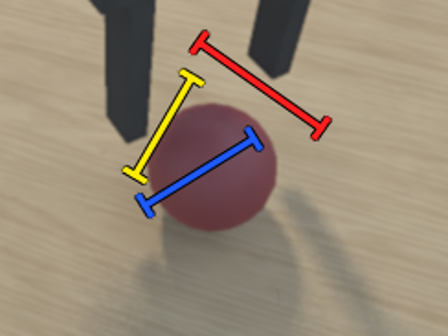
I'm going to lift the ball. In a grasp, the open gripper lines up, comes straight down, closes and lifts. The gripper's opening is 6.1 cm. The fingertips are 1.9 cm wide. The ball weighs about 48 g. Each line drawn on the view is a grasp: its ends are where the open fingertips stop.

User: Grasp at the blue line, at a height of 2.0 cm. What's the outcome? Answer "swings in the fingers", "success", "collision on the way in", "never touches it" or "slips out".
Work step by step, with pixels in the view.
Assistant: Open fingertips: [144, 205] and [253, 138]
Way in: clear.
The fingers overlap it by 3.4 cm from their tips.
Width at the pads: 5.3 cm
Once gripped, the pads press on it head-on.
Weight: about 48 g
Center of mass: [211, 166], 0.4 cm horizontally from the middle of where it's gripped
The pads can hold that.
Answer: success
